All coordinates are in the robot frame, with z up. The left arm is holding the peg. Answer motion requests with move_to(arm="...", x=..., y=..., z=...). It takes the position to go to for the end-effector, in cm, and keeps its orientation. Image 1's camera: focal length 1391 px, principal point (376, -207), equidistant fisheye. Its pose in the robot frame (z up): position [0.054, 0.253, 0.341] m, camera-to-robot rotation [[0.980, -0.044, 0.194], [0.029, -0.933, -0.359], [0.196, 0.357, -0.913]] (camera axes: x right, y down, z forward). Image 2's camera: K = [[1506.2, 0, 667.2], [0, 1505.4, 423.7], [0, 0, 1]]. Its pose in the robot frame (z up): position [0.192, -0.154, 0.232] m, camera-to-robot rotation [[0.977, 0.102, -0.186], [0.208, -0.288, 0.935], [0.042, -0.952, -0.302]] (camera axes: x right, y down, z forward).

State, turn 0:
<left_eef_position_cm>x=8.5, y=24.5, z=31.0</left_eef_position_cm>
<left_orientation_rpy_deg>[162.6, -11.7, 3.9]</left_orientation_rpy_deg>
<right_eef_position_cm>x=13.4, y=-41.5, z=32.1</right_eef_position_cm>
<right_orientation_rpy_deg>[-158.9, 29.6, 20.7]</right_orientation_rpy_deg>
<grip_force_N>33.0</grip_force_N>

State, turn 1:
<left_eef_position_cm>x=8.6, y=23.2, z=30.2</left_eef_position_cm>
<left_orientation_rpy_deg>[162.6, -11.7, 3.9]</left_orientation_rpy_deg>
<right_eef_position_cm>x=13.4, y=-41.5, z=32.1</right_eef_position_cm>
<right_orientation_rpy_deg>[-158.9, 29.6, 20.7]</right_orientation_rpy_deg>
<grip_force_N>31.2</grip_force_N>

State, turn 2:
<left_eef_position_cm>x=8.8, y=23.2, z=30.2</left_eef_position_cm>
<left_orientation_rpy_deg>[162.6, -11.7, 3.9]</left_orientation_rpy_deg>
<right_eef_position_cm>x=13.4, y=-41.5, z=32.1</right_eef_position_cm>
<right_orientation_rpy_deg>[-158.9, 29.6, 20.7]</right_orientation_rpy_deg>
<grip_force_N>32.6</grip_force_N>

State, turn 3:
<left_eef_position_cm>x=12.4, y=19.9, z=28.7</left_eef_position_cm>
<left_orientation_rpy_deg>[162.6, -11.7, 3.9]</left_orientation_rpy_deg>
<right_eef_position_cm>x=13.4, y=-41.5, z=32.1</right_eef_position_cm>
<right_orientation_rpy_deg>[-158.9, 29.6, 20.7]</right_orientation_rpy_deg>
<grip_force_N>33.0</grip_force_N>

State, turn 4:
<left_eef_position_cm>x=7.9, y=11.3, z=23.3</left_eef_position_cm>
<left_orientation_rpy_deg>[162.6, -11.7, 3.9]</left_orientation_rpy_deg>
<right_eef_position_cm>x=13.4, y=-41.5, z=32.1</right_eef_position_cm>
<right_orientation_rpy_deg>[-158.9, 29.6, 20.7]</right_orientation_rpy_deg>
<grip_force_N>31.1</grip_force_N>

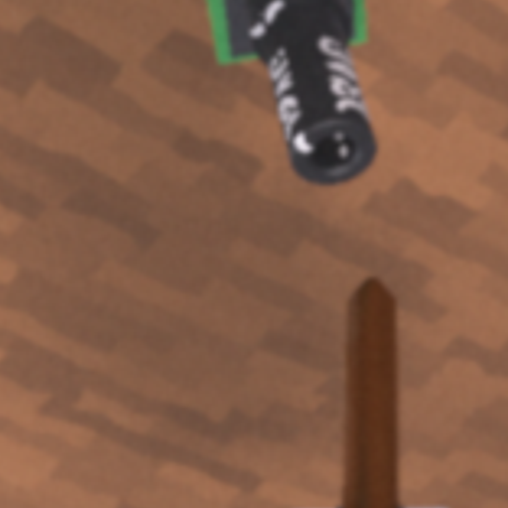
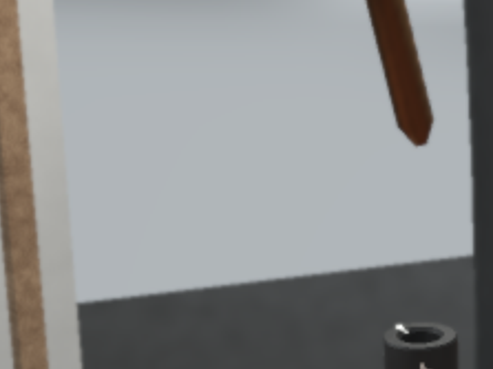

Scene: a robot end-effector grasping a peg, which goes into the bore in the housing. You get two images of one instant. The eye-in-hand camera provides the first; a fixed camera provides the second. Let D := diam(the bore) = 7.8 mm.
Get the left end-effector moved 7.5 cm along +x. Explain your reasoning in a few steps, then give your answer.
Now at x=7.9, y=11.3, z=23.3
Move by x=7.5, y=0.0, z=0.0
x: 7.9 + 7.5 = 15.4
y: 11.3 + 0.0 = 11.3
z: 23.3 + 0.0 = 23.3
=> move_to(arm="left", x=15.4, y=11.3, z=23.3)

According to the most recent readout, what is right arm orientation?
[-158.9, 29.6, 20.7]

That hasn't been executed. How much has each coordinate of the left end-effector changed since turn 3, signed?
x=-4.5, y=-8.6, z=-5.4
